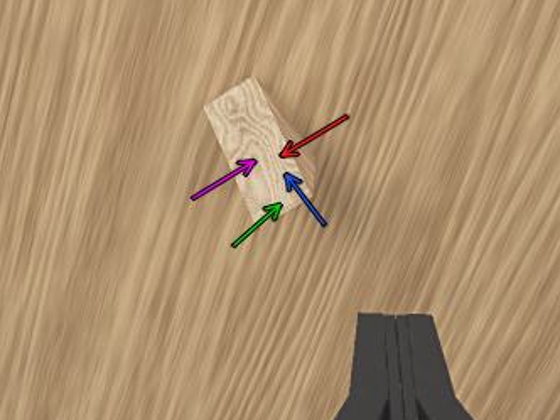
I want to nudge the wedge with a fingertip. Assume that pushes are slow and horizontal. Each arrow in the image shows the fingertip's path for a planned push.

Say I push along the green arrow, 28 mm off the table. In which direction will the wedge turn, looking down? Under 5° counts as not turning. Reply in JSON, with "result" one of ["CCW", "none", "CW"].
{"result": "CCW"}
